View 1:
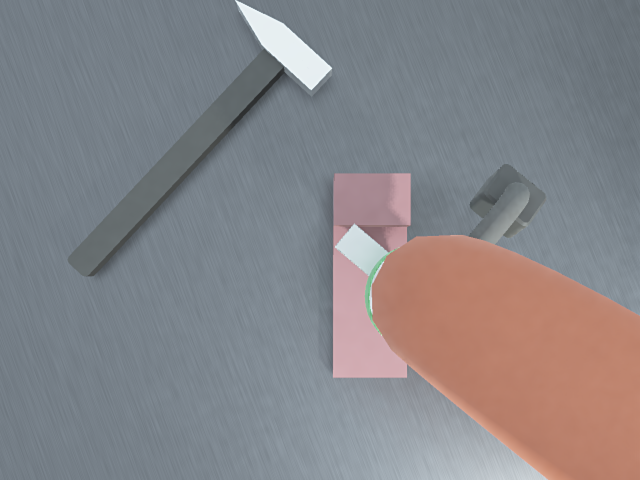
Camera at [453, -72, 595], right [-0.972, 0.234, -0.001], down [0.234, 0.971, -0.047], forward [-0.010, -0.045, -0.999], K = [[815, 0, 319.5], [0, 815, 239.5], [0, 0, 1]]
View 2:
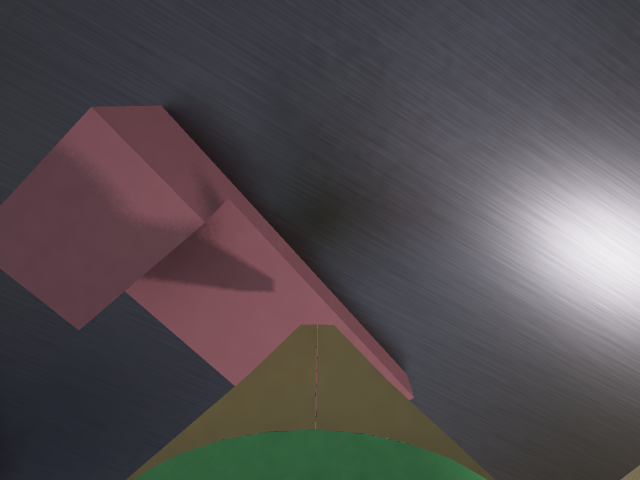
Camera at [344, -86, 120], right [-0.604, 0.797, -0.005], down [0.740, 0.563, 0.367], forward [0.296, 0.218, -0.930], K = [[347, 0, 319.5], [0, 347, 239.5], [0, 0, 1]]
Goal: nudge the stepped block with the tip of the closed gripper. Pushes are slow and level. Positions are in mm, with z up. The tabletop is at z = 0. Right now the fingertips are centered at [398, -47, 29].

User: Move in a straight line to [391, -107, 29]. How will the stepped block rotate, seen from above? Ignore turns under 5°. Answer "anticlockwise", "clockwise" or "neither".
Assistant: anticlockwise

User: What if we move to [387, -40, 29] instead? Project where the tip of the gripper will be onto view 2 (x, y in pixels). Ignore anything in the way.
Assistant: [358, 316]

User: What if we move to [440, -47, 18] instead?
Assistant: [252, 384]

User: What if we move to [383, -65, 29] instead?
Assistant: [299, 262]

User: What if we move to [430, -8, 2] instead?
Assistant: [344, 385]
